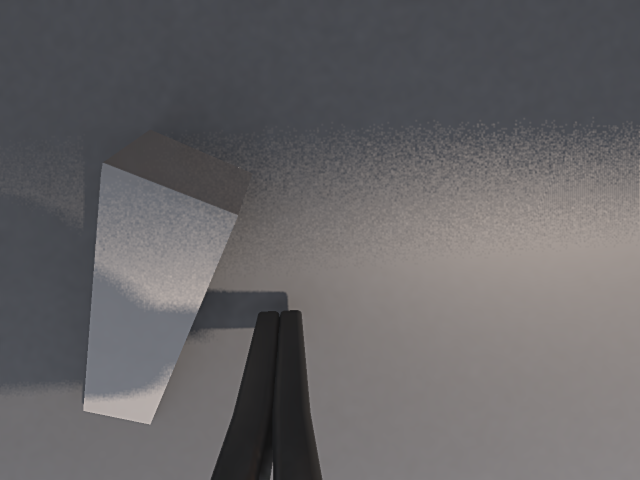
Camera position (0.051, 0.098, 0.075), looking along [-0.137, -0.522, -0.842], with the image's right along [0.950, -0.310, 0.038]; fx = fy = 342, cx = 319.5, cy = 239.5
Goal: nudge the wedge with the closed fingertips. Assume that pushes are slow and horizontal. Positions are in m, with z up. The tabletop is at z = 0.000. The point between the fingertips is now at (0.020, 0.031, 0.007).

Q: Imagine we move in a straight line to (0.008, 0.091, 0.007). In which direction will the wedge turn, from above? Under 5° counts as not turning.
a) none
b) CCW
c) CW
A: b

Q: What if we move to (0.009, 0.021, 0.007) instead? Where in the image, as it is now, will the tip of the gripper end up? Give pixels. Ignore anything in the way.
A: (259, 361)
